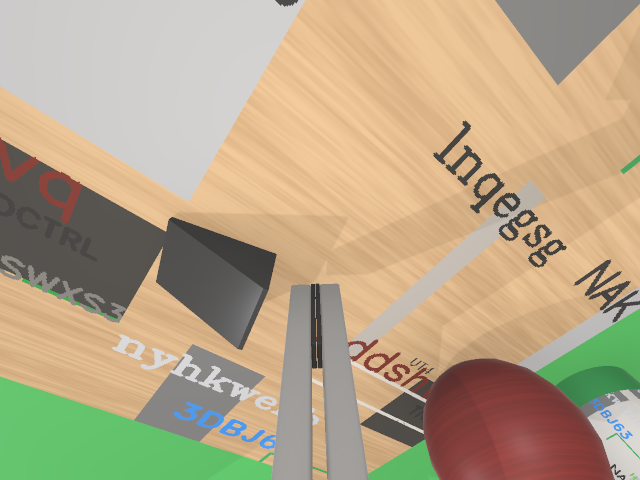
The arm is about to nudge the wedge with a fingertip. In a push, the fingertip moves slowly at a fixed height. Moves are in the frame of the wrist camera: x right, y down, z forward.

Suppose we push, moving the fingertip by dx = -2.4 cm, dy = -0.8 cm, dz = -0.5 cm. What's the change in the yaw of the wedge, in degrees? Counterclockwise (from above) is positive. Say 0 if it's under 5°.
25
